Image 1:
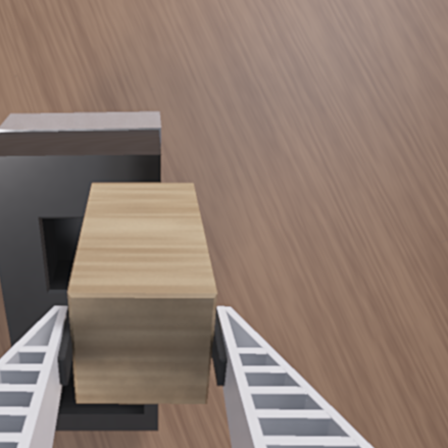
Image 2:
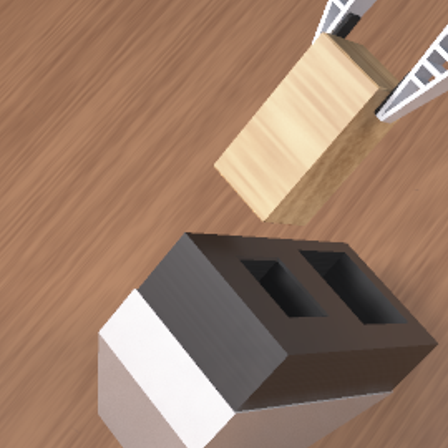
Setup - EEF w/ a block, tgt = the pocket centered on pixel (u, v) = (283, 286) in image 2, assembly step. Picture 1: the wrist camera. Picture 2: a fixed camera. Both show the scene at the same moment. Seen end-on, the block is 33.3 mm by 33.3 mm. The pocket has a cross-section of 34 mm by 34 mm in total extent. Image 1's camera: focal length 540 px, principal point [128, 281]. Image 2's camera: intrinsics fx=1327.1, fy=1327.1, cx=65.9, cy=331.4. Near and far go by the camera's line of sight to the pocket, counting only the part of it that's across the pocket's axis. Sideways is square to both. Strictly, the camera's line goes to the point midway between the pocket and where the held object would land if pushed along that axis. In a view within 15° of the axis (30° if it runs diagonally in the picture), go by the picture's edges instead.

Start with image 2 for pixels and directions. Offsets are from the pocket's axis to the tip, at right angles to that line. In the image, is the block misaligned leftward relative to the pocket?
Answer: Yes
